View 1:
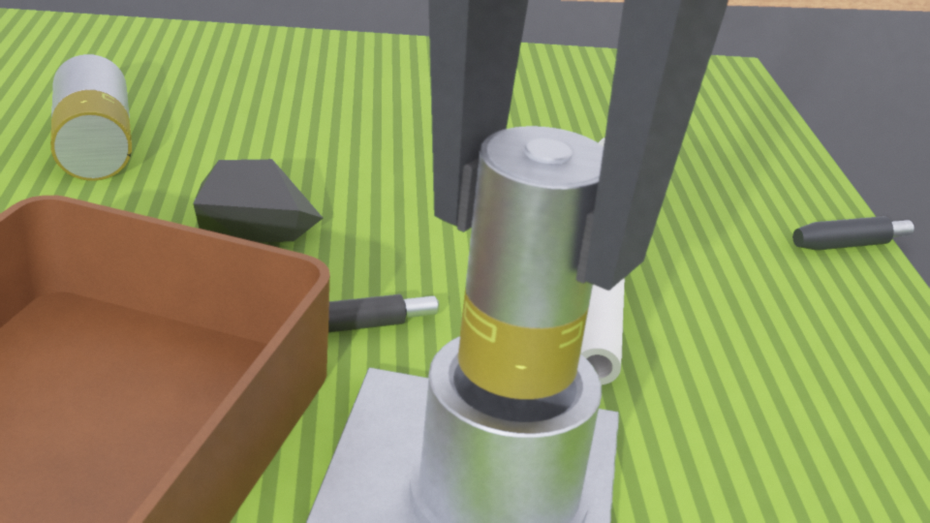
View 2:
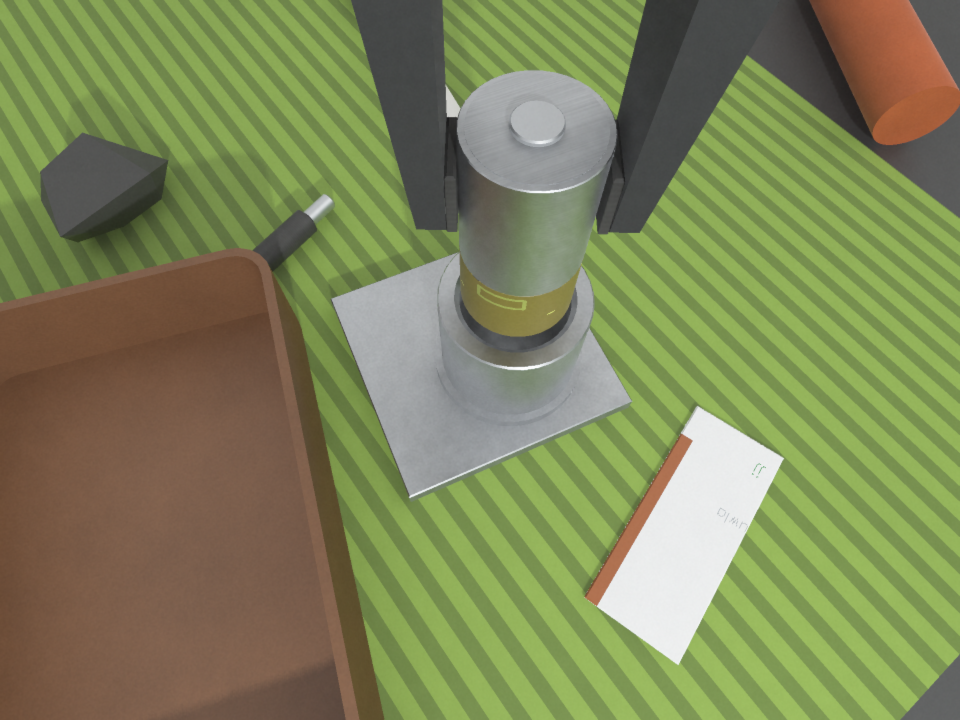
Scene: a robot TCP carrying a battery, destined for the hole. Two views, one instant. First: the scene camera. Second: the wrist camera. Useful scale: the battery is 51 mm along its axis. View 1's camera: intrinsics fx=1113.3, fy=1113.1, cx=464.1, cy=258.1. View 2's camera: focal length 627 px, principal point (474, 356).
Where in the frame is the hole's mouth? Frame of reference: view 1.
(515, 377)
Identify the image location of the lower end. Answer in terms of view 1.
(517, 362)
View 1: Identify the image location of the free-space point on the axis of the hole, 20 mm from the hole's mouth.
(526, 301)
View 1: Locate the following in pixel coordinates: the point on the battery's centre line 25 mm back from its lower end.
(531, 264)
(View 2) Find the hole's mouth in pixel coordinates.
(515, 296)
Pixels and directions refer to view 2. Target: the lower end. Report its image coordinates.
(516, 287)
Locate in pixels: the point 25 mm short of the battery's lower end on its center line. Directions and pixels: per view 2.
(524, 221)
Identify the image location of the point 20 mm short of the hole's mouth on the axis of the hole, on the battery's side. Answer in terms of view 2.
(521, 248)
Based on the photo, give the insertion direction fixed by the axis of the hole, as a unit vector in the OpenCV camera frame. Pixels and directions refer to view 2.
[-0.01, 0.42, 0.91]
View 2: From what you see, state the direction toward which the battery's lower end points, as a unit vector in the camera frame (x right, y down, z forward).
[-0.01, 0.42, 0.91]
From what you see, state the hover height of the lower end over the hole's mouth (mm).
4
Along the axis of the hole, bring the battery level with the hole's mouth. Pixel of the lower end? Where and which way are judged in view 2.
(515, 296)
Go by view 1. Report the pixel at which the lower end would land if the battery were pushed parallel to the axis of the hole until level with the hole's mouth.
(515, 377)
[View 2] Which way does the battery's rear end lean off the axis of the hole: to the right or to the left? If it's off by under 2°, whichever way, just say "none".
none
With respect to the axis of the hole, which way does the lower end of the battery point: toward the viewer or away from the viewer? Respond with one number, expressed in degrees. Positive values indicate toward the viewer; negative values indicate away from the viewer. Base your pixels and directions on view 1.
0.0
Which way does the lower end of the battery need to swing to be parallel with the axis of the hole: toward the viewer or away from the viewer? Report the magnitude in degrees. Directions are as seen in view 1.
0.0°
